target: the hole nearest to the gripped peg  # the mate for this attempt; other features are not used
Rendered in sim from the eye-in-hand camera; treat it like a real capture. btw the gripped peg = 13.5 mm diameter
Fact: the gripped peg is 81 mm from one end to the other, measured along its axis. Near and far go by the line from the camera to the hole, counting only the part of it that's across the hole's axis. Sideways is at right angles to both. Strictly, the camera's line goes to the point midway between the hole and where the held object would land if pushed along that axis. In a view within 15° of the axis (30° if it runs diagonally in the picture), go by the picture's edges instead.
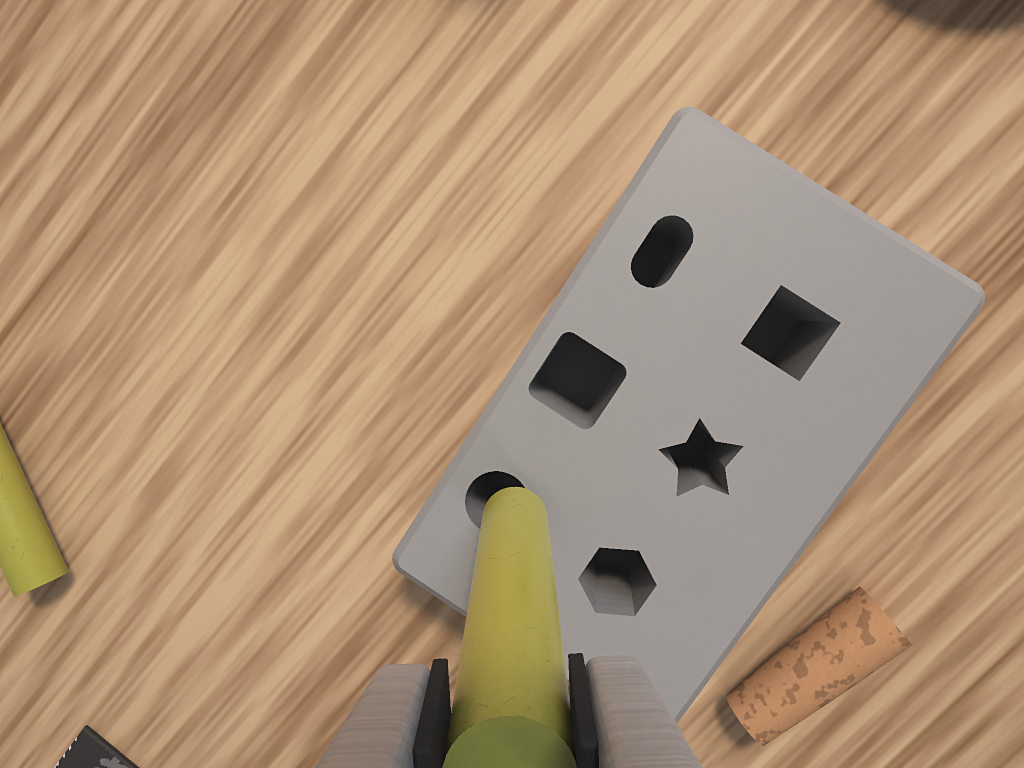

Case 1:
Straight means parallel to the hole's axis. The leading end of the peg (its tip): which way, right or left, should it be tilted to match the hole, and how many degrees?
Right, 5.8°

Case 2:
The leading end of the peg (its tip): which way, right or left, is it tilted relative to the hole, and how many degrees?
Left, 5.8°

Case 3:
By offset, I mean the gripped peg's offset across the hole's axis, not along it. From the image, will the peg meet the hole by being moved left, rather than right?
Yes

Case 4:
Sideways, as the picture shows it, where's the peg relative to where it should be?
Too far right

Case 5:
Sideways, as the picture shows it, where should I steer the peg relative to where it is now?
Further left
